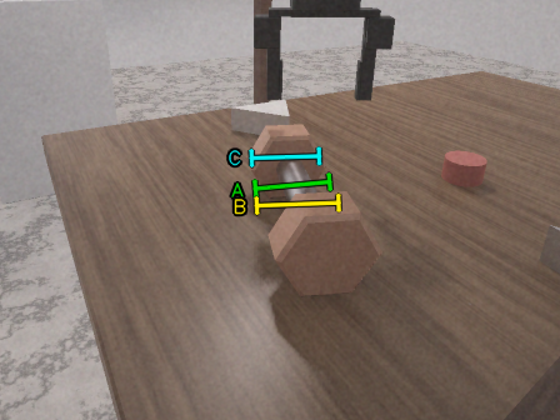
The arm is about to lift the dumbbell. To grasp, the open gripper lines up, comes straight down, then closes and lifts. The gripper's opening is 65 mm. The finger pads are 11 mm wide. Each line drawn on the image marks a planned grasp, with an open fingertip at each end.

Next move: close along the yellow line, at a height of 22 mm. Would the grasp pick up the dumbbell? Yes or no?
Yes
